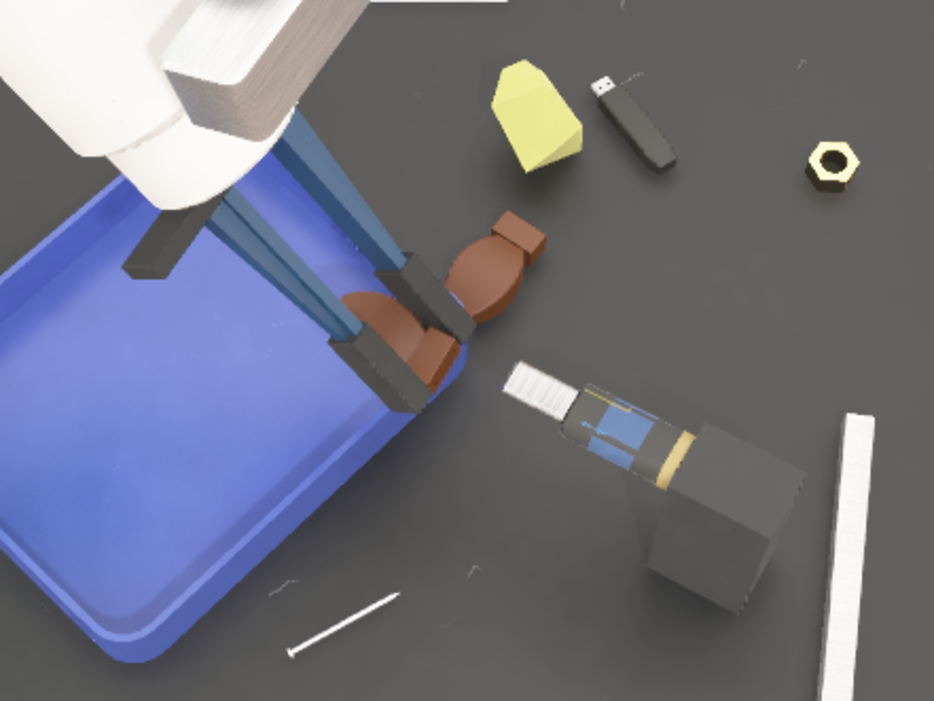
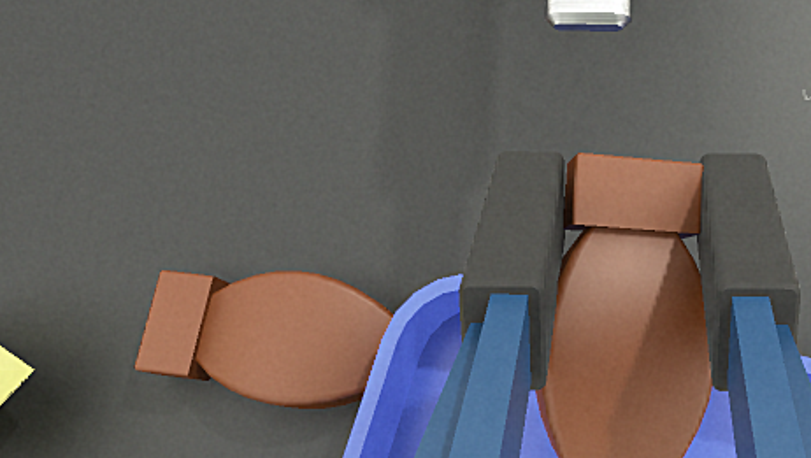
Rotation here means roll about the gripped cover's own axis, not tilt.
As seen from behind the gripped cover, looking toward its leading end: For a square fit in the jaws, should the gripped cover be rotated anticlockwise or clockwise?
Anticlockwise

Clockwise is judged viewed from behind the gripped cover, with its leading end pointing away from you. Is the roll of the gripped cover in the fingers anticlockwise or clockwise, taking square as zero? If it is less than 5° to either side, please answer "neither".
Clockwise

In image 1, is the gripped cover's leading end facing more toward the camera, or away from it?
Toward
